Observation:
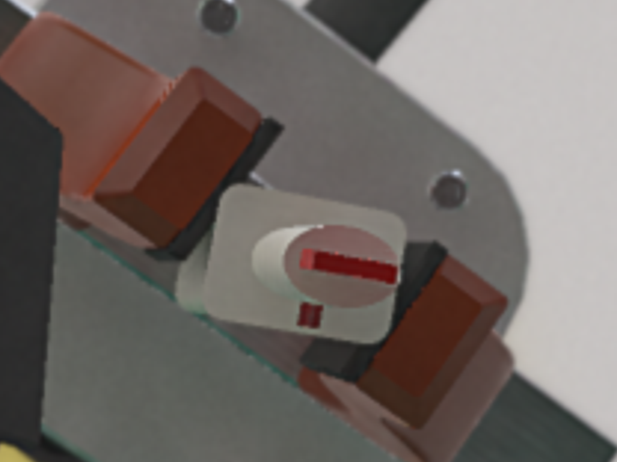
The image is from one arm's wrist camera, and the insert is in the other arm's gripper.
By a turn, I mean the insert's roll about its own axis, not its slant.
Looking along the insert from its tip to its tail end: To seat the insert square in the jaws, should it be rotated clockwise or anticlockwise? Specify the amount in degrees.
clockwise, 25.8°

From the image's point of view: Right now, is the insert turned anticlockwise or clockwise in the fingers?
anticlockwise
